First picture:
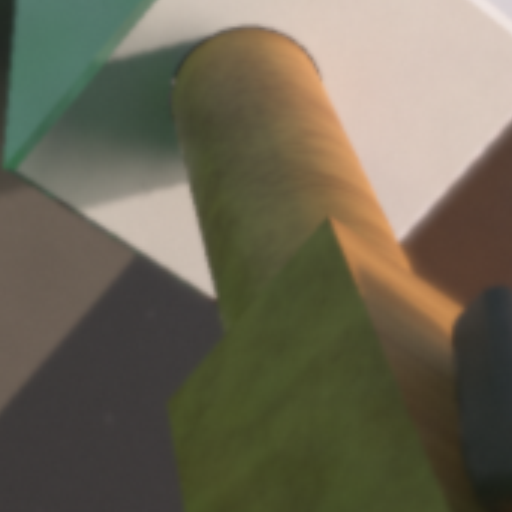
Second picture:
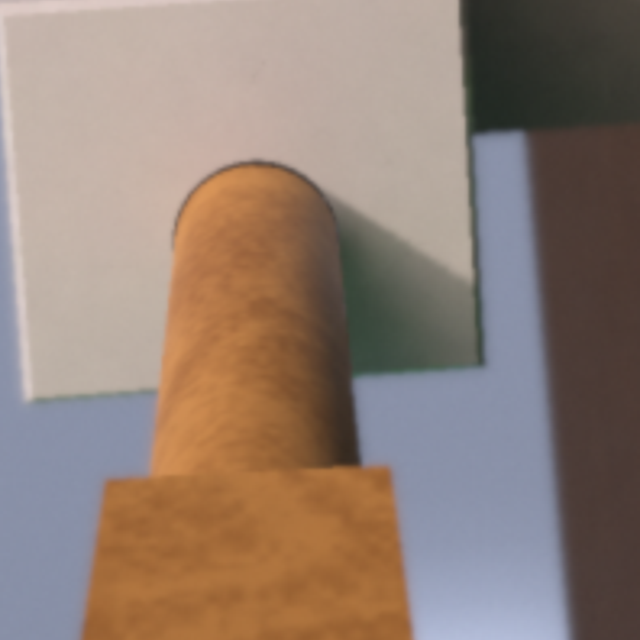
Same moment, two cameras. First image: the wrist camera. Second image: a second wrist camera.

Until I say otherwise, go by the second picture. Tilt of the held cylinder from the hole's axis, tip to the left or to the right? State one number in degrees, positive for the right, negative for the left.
3
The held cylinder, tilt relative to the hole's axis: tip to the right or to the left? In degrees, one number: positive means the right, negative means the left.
3
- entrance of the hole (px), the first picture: [246, 98]
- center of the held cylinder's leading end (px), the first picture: [246, 100]
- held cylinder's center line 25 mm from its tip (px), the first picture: [286, 211]
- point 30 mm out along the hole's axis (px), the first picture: [281, 250]
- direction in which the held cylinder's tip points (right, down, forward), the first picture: [-0.19, -0.41, 0.89]
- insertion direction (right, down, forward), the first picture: [-0.16, -0.45, 0.88]
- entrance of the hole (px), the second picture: [255, 241]
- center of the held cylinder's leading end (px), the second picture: [256, 244]
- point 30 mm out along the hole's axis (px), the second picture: [279, 416]
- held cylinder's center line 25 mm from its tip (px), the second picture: [256, 387]
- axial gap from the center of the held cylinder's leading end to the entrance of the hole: 1 mm
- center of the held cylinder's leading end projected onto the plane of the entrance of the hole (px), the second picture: [256, 241]
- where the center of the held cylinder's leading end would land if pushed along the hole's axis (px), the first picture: [246, 98]
